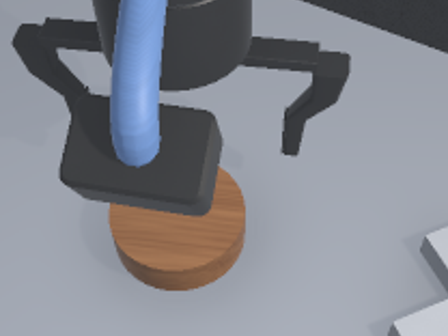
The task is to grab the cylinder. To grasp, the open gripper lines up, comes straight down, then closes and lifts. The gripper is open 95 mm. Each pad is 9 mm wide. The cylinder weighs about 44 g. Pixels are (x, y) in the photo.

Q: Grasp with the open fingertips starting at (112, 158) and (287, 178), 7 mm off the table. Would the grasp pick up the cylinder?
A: No.
